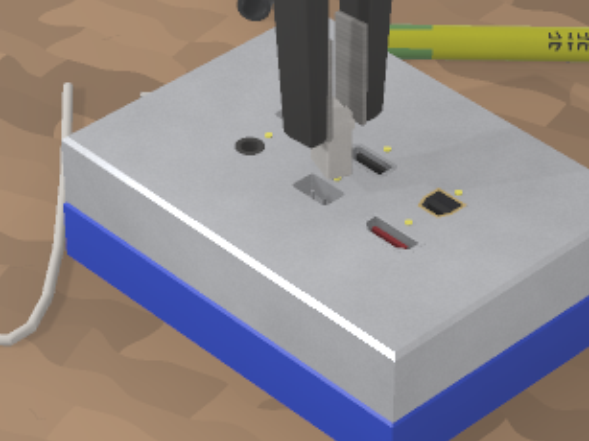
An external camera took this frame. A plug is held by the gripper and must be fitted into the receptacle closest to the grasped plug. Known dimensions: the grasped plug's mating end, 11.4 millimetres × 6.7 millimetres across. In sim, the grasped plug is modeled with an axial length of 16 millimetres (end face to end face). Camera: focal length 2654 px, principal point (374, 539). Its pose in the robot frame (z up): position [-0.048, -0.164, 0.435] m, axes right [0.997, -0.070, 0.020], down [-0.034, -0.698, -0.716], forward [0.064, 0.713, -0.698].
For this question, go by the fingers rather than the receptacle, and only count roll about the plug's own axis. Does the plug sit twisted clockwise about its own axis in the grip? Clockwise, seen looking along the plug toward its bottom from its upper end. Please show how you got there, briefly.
Across its bottom, its midline runs from (318, 169) to (344, 164)
Square in the fingers, that would run from (321, 171) to (341, 162)
So it's rolled about 23° clockwise
Answer: Yes
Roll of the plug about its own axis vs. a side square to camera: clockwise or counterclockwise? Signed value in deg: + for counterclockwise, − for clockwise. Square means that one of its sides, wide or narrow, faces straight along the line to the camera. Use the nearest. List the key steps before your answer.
Across its bottom, its midline runs from (318, 169) to (344, 164)
Square to the camera, that would run from (317, 166) to (345, 167)
So it's rolled about 22° counterclockwise
Answer: +22
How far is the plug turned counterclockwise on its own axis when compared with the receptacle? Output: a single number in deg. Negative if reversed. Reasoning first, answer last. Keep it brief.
Across its bottom, its midline runs from (318, 169) to (344, 164)
Matched to the receptacle, that would run from (321, 171) to (341, 162)
So it's rolled about 23° clockwise
Answer: -23
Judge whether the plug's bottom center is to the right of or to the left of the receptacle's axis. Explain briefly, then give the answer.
Bottom at (331, 167), receptacle at (318, 189)
Gap along the axis ≈ 5.0 mm
Pushed straight in, it lands at (331, 183)
Its miss has a component of 12.7 px right
Scale that way ≈ 4.04 px/mm
Offset = 12.7 / 4.04 = 3.1 mm
Answer: Right
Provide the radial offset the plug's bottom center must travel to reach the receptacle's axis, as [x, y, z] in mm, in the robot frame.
[-3.3, -2.4, 0.0]
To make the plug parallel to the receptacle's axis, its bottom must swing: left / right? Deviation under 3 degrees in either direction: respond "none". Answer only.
none
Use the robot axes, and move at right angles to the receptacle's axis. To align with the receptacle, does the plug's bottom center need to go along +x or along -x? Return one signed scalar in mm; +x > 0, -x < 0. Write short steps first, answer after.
Move right ≈ -3.1 mm, along [1.00, -0.06, 0.00]
Move to the far side ≈ -2.6 mm, along [0.06, 1.00, 0.00]
x: -3.1 × 1.0 + -2.6 × 0.06 = -3.3 mm
Answer: -3.3
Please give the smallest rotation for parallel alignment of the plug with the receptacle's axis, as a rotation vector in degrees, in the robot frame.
[6, 0, 0]
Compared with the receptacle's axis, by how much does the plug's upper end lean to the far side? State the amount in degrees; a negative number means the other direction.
+6
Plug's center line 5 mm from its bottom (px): (331, 149)
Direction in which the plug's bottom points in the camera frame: [-0.01, 0.78, 0.63]
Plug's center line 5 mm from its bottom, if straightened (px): (331, 150)
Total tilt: 6 degrees
